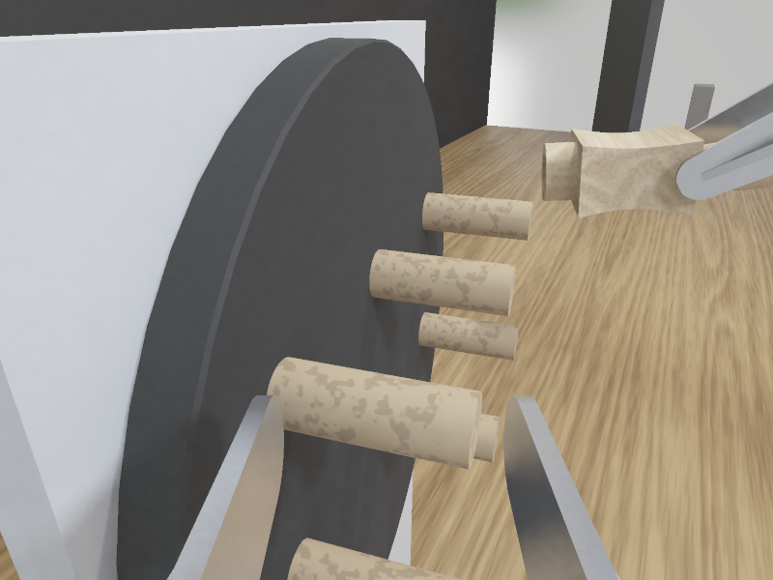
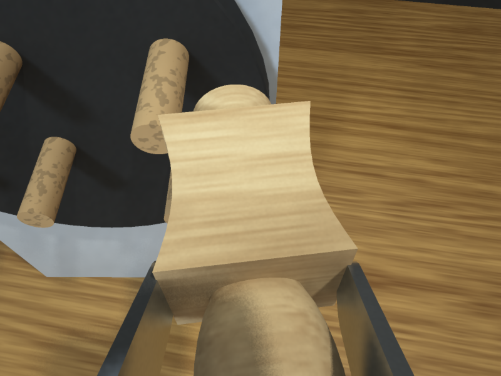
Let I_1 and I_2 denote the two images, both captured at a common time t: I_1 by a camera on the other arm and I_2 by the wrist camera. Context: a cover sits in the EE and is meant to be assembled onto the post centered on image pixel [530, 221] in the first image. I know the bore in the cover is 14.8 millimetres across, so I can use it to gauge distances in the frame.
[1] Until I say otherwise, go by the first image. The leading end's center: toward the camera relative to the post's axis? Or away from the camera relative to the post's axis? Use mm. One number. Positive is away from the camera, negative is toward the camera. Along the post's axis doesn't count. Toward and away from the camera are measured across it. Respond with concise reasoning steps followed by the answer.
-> The first image: leading end at (543, 172), post at (530, 221)
The second image: leading end at (233, 116), post at (154, 140)
Let g be the gap along the axis, d the offset away from the first image's camera, and s the offset downward in the first image
s ≈ -19.0 mm
In the first image it looks 2.7 mm out along the axis: 1.0 g + 0.04 d = 2.7
In the second image it looks 20.1 mm across the axis (right is positive): 1.0 d + 0.04 s = 20.1
Solving: g = 1.9 mm, d = 20.9 mm
Answer: +20.9
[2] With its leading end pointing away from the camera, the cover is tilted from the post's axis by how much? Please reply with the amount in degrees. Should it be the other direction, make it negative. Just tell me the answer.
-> -6
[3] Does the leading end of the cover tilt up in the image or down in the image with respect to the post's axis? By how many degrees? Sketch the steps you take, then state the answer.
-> Leading end at (543, 172)
30 mm back along its center line: (622, 169)
If it were straight, that would be at (623, 178)
The difference has a component of 9.1 px up in the image
At about 2.64 px/mm, that's 9.1 / 2.64 = 3.4 mm
Its back end leans asin(3.4 / 30) = 7° that way, so its leading end points down in the image
Answer: down, 7°
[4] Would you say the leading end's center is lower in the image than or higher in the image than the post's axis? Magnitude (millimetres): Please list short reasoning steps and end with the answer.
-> Leading end at (543, 172), post at (530, 221)
Gap along the axis ≈ 1.8 mm
Pushed straight on, it lands at (539, 172)
Its miss has a component of 49.7 px up in the image
Scale that way ≈ 2.62 px/mm
Offset = 49.7 / 2.62 = 19.0 mm
Answer: higher, 19.0 mm
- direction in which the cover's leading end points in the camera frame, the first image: [-0.98, 0.00, 0.19]
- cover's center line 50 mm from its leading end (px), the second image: (255, 281)
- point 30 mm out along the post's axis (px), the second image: (139, 225)
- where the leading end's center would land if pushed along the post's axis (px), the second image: (233, 111)
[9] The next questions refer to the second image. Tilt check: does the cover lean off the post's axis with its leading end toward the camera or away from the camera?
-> away
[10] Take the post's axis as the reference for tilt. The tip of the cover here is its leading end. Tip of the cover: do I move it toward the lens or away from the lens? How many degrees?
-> Toward the lens, 6°
